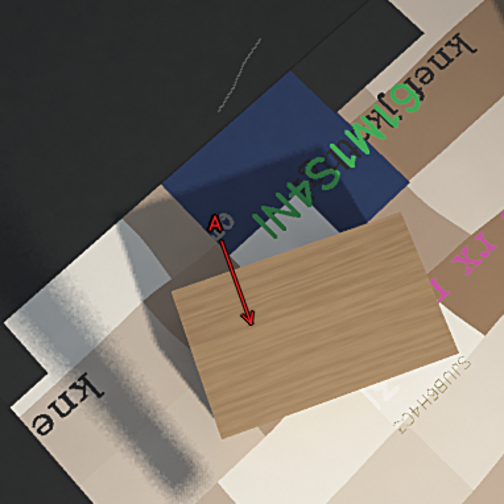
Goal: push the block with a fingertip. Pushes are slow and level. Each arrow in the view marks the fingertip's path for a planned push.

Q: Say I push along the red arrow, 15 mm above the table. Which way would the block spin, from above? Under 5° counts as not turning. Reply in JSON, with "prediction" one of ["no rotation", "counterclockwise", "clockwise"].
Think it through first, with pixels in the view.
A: The push goes from [221, 241] to [251, 323].
In the view, it goes mostly down.
The center of mass is at [308, 328].
The push's line passes left of the center of mass.
Pushing down, left of the center of mass, turns it counterclockwise.
Answer: {"prediction": "counterclockwise"}
